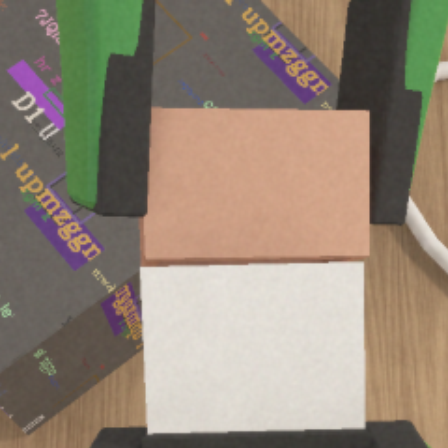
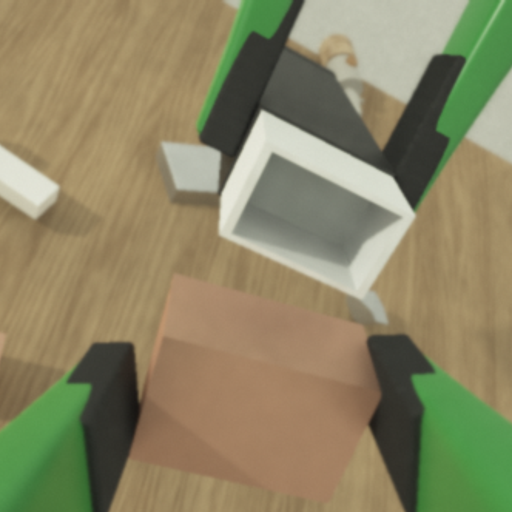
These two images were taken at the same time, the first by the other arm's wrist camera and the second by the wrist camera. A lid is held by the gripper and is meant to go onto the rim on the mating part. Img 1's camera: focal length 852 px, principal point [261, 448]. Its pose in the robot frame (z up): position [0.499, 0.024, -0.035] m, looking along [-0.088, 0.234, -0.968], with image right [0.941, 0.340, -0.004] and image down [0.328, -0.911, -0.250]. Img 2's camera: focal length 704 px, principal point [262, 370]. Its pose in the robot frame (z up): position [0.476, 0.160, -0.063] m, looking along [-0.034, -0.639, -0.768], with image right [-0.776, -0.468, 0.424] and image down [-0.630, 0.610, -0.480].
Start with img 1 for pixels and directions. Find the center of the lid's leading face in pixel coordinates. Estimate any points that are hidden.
[248, 263]
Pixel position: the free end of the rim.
[252, 267]
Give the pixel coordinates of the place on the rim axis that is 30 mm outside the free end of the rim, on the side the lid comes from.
[246, 18]
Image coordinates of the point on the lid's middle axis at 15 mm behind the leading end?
[245, 164]
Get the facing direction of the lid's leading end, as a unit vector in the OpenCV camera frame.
[0.02, 0.99, 0.16]
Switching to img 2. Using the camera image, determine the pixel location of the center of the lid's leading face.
[250, 354]
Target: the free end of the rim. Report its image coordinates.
[316, 225]
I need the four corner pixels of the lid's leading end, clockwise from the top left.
[174, 272], [362, 324], [316, 426], [143, 384]
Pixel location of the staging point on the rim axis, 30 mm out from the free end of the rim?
[339, 314]
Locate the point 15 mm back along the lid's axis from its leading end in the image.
[252, 405]
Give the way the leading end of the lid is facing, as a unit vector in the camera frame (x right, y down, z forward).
[-0.03, -0.54, 0.84]
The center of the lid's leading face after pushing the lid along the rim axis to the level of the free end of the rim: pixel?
[250, 349]
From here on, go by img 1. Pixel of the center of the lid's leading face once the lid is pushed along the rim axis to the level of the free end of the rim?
[248, 276]
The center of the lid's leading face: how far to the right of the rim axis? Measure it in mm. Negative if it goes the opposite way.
-0.5
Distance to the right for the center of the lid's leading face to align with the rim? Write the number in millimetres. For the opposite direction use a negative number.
0.5
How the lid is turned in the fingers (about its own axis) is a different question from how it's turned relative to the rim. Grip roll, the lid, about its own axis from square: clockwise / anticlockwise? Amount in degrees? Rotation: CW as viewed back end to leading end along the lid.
19 degrees clockwise
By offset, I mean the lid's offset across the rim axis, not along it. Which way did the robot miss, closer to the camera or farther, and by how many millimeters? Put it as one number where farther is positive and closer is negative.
+25.2 mm
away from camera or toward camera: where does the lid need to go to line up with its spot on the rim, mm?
toward camera, 25.2 mm
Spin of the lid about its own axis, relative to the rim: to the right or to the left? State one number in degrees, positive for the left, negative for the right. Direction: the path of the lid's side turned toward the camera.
-9
